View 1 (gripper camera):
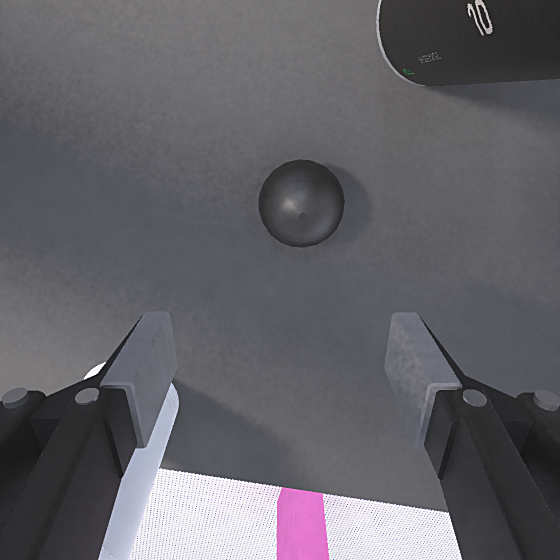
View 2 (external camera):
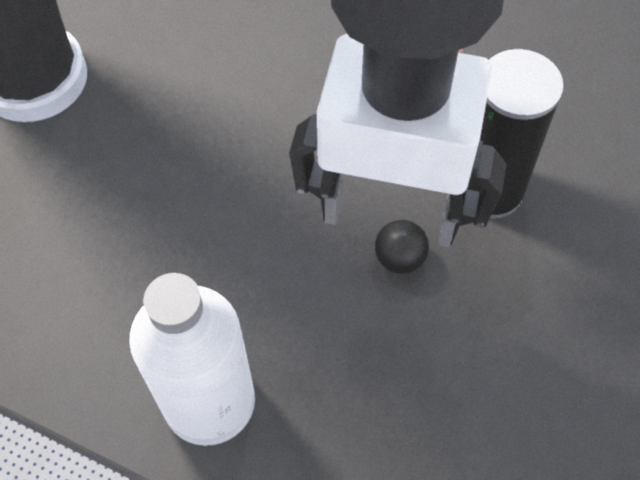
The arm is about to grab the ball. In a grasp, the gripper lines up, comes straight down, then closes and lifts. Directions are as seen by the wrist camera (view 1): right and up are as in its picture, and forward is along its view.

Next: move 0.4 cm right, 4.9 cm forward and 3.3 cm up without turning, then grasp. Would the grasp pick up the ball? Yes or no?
No

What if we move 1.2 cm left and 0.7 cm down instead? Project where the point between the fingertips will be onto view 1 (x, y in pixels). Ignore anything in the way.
(243, 363)

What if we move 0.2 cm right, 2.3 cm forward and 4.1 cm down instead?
(286, 440)
